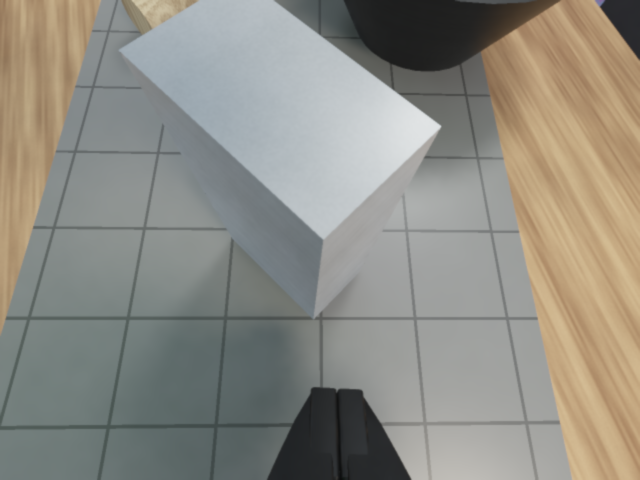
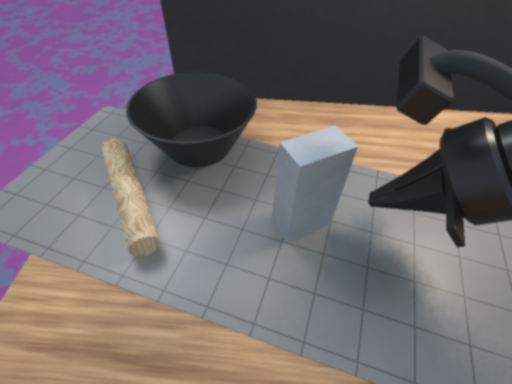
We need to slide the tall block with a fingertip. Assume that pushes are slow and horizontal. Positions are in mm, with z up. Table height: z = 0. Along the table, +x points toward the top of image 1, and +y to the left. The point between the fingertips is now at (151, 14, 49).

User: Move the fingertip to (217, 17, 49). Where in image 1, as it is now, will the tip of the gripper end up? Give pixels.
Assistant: (327, 213)

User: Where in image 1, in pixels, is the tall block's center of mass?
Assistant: (289, 207)

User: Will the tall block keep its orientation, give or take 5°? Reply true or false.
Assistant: false
